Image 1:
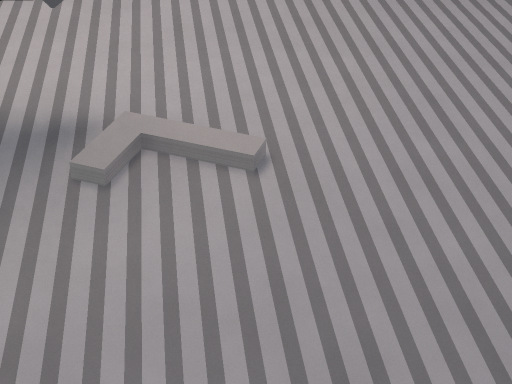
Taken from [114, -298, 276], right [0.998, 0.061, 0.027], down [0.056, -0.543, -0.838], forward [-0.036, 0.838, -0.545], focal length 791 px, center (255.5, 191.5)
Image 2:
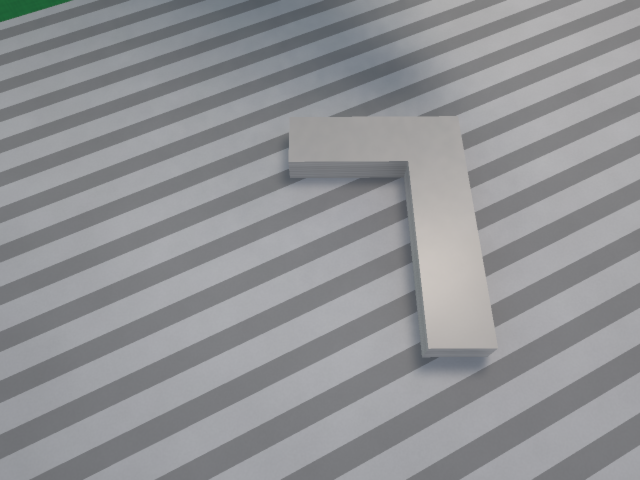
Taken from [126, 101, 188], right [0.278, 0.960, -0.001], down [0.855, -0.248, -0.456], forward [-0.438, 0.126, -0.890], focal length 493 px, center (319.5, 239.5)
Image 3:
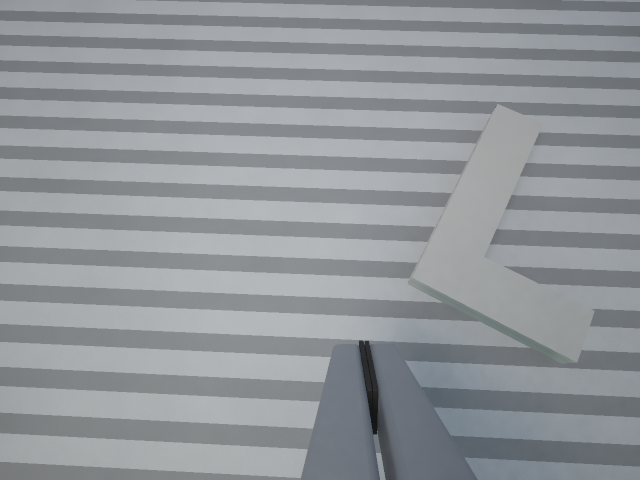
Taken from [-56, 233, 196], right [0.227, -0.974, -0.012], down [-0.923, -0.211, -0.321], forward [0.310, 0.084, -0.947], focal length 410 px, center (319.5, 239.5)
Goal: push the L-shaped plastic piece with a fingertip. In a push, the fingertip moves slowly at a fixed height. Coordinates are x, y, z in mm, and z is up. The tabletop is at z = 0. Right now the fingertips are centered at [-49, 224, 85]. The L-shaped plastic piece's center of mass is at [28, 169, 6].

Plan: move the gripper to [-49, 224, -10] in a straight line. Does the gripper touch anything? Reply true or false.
true
